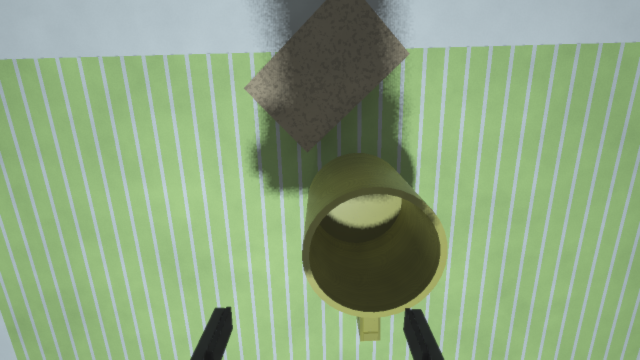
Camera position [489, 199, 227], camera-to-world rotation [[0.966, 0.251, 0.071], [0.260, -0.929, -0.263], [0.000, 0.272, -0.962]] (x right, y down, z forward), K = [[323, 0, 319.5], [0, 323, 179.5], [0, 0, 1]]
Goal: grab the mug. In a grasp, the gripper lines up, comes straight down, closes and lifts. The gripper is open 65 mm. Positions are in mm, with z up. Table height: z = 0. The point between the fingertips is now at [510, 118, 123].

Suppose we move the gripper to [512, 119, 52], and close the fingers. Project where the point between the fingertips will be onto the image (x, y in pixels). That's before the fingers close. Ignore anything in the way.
[323, 235]

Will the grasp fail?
No.

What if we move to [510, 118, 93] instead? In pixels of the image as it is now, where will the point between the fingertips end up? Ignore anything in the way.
[318, 273]

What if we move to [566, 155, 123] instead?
[492, 270]

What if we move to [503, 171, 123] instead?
[339, 184]

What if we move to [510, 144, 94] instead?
[333, 226]
